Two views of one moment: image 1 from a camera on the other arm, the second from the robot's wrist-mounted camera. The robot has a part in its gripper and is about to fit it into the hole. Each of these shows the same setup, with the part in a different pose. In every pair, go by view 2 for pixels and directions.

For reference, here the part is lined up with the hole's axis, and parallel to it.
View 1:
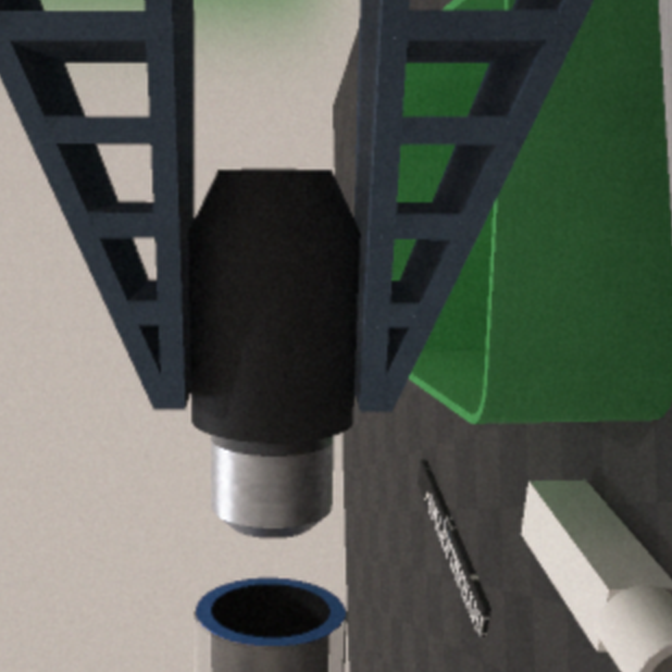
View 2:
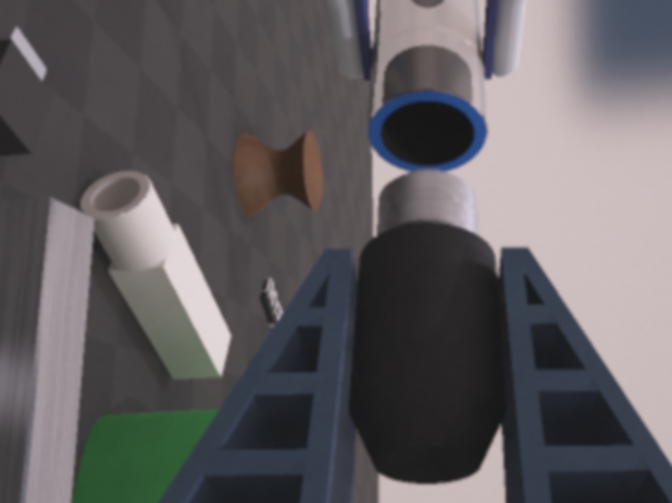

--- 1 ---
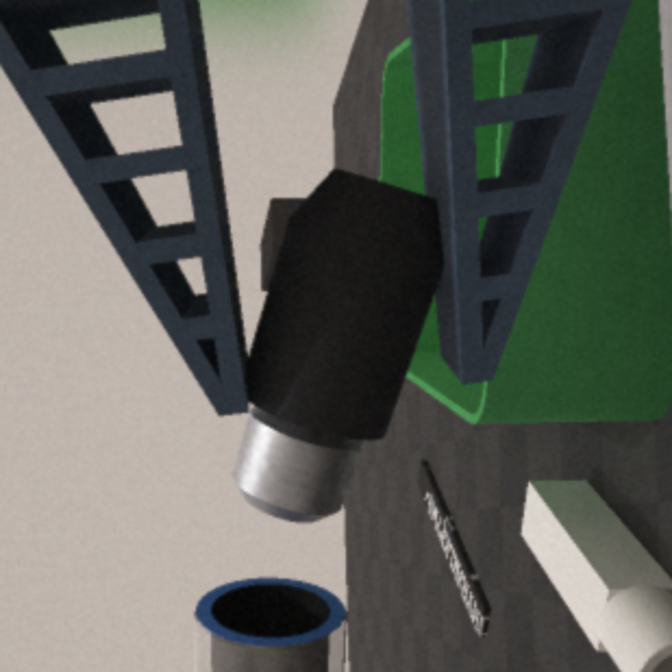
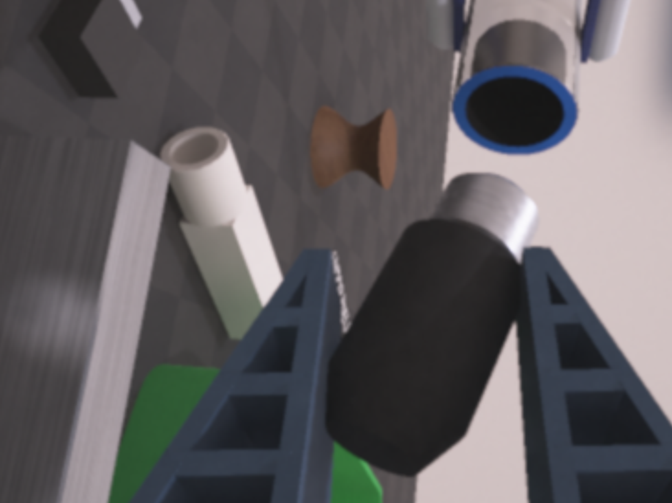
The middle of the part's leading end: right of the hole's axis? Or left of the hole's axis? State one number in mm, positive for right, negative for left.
-1.3
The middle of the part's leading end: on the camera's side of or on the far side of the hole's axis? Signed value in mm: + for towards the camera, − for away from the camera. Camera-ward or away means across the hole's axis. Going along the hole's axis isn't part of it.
-6.3
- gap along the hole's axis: 12.8 mm

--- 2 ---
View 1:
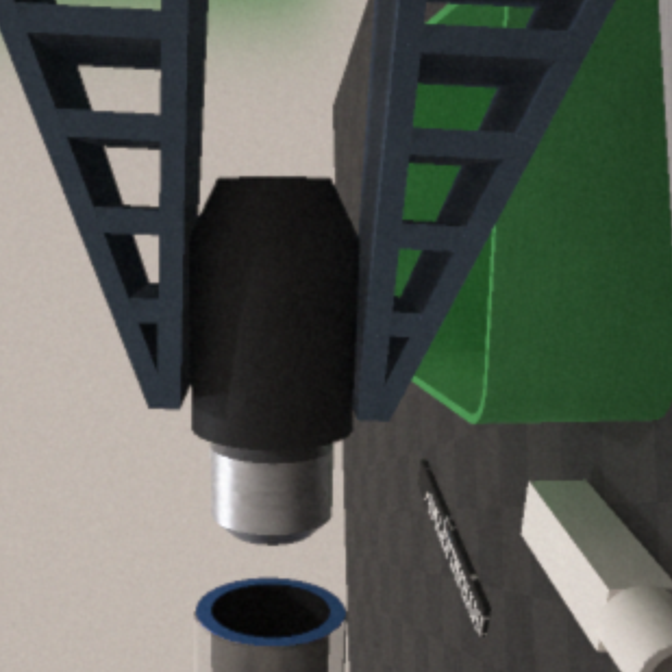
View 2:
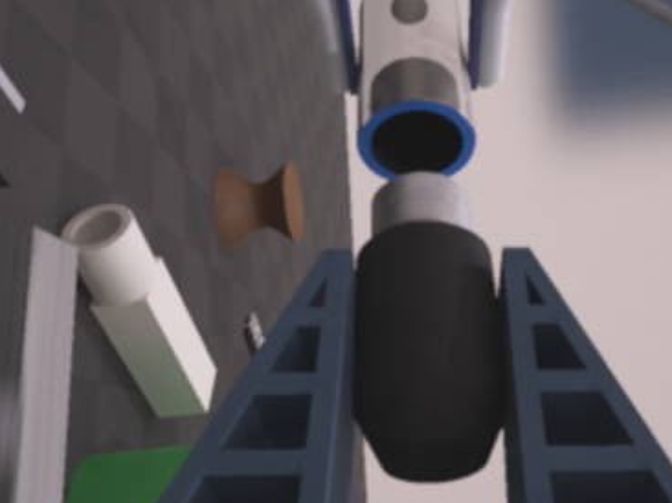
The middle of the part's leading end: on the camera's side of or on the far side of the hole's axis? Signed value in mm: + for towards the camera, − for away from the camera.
0.2
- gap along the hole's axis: 11.8 mm

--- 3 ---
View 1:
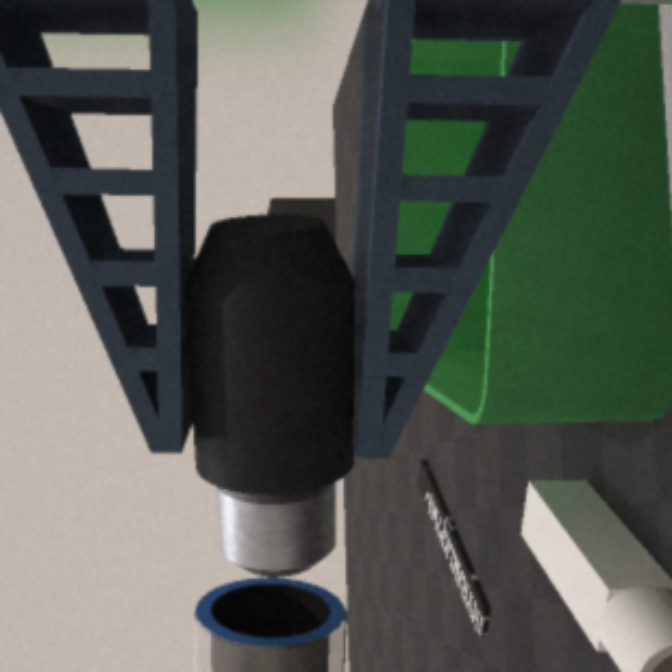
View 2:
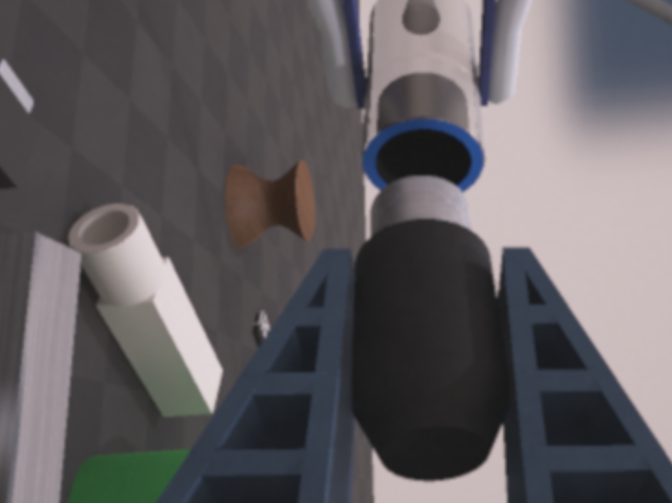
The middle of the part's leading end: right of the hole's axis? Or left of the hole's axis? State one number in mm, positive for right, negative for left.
-0.9
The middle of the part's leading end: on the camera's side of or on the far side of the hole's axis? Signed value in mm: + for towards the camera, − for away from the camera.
-1.7
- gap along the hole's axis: 7.1 mm

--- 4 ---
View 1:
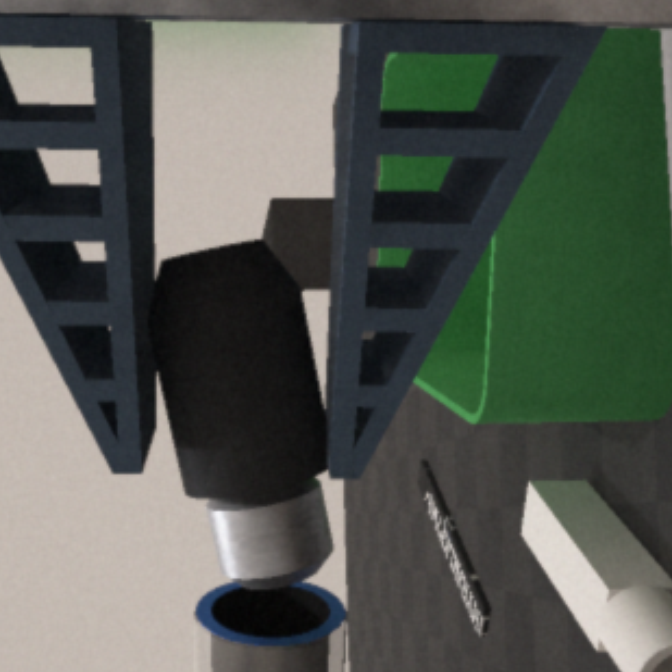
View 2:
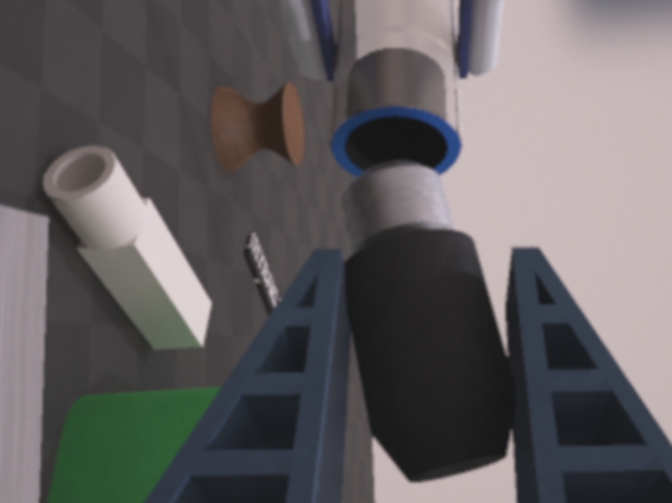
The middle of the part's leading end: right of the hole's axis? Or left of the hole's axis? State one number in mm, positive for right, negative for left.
-1.1
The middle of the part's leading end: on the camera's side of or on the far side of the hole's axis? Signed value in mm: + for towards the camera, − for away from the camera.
-2.5
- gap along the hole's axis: 4.1 mm
